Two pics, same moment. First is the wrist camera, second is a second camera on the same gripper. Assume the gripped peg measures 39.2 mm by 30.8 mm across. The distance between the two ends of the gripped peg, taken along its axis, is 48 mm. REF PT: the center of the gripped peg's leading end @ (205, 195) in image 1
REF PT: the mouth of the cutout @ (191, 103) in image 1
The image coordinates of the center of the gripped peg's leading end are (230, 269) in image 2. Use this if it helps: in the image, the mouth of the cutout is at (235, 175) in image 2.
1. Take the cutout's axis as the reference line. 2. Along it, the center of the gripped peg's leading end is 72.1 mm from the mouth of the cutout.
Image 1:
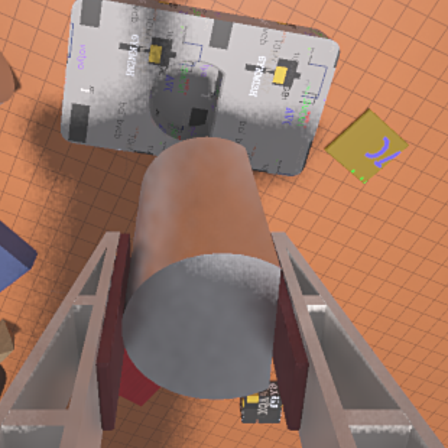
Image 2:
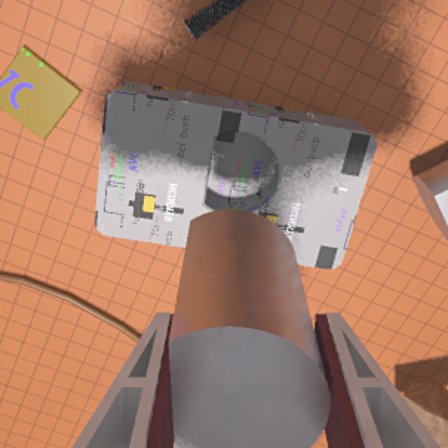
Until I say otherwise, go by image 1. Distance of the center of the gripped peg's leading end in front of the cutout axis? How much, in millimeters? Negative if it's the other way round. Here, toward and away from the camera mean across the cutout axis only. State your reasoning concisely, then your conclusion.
Image 1: leading end at (205, 195), cutout at (191, 103)
Image 2: leading end at (230, 269), cutout at (235, 175)
Let g be the gap along the axis, d the offset away from image 1's camera, and s the offset to the right in image 1
s ≈ 2.1 mm
In image 1 it looks 27.8 mm out along the axis: 0.39 g + 0.92 d - 0.01 s = 27.8
In image 2 it looks 27.4 mm out along the axis: 0.38 g - 0.92 d + 0.06 s = 27.4
Solving: g = 71.6 mm, d = -0.1 mm
Answer: +0.1

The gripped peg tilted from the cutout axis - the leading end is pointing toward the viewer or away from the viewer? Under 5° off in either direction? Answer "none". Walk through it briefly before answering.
If it were straight, the gripped peg would be seen about 34° from end-on
It's seen about 34° from end-on
Its rear end leans 34 - 34 = 0°
Answer: none

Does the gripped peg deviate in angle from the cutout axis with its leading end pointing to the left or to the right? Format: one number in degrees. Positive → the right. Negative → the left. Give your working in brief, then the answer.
Leading end at (205, 195)
30 mm back along its center line: (212, 268)
If it were straight, that would be at (212, 268)
The difference has a component of 0.0 px to the right
At about 4.2 px/mm, that's 0.0 / 4.2 = 0.0 mm
Its rear end leans asin(0.0 / 30) = 0° that way
Answer: 0

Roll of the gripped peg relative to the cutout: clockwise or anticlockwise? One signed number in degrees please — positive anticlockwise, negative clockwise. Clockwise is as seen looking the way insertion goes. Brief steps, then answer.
Across its leading end, its midline runs from (154, 195) to (256, 195)
Matched to the cutout, that would run from (155, 187) to (255, 202)
So it's rolled about 10° anticlockwise
Answer: +10
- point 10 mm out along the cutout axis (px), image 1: (192, 112)
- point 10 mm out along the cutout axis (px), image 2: (235, 184)
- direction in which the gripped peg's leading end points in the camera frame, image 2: [0.00, -0.34, 0.94]
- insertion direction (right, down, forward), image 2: [0.00, -0.34, 0.94]
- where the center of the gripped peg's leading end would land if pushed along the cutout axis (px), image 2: (230, 176)
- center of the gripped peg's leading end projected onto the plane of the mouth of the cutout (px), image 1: (196, 103)

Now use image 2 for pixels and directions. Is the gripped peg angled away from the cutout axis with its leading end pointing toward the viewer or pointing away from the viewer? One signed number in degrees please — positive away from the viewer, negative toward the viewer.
0
